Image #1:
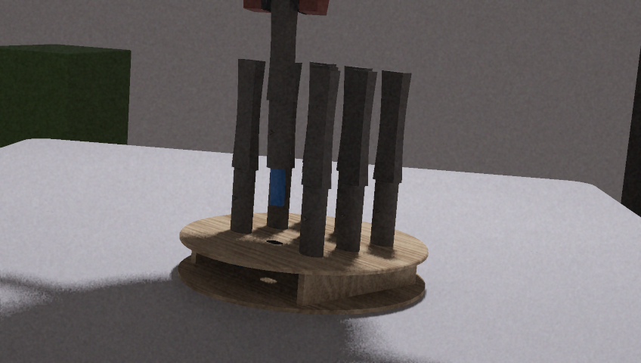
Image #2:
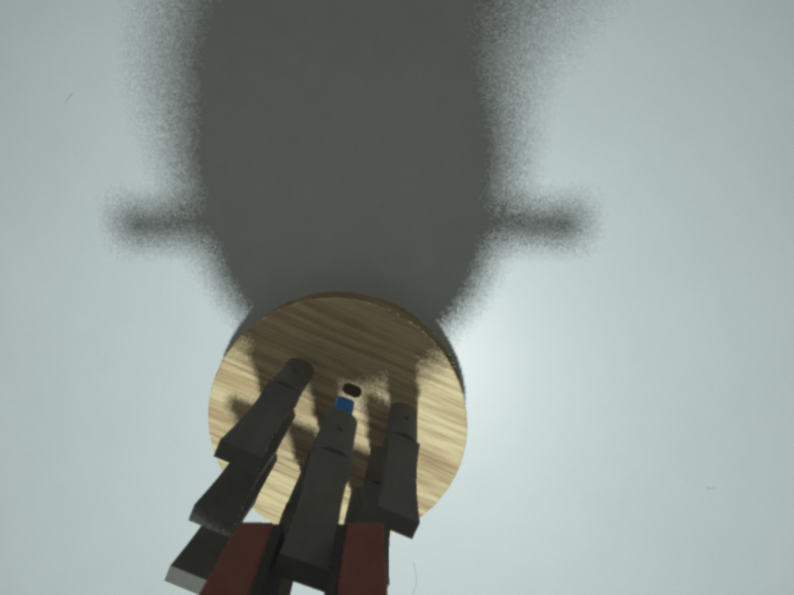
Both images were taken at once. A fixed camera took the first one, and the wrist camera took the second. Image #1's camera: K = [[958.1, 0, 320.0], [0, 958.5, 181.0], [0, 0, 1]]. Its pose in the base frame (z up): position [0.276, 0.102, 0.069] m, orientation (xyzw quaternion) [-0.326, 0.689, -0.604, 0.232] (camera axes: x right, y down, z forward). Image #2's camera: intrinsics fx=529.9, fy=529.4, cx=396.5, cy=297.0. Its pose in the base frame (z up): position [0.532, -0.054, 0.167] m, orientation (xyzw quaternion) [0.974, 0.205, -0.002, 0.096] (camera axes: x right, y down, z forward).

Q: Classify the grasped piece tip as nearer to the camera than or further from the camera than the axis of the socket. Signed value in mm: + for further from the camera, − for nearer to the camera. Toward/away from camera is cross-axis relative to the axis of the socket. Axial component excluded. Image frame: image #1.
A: -1.2

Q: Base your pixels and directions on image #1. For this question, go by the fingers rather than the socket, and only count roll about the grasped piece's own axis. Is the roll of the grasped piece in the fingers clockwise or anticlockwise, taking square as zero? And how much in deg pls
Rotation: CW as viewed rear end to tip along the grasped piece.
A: Clockwise, 23°

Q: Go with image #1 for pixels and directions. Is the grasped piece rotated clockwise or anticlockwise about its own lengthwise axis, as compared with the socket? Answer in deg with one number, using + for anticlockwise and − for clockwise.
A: 1

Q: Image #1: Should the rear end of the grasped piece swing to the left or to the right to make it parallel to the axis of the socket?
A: Right

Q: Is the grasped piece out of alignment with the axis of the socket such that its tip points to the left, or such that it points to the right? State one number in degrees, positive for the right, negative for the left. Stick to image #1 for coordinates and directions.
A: 2

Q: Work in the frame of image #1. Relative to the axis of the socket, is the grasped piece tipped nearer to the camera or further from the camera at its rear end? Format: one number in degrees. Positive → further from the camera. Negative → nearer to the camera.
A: 2

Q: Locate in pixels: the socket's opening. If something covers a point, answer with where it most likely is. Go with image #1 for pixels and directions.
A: (274,242)

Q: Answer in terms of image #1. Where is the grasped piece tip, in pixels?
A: (276,204)

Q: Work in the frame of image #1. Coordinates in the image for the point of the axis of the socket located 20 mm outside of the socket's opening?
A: (278,189)

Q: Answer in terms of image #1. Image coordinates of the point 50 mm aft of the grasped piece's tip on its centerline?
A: (282,67)

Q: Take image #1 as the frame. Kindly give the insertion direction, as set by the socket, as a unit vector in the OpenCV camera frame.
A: [-0.07, 0.98, 0.16]

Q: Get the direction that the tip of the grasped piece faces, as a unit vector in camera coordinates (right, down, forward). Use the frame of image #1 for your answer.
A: [-0.04, 0.99, 0.13]

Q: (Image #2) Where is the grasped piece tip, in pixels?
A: (345,402)

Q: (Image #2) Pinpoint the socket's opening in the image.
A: (352,390)

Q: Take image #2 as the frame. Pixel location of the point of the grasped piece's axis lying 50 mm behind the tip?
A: (324,485)

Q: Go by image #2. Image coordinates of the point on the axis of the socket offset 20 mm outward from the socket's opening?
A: (344,412)

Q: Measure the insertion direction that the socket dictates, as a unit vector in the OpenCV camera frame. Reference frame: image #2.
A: [0.04, -0.19, 0.98]

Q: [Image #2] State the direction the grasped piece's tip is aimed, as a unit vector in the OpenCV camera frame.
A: [0.00, -0.20, 0.98]

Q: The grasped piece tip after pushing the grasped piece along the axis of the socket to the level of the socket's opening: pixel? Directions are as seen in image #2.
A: (350,387)

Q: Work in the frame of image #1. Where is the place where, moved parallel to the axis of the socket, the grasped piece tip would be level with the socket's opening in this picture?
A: (274,243)
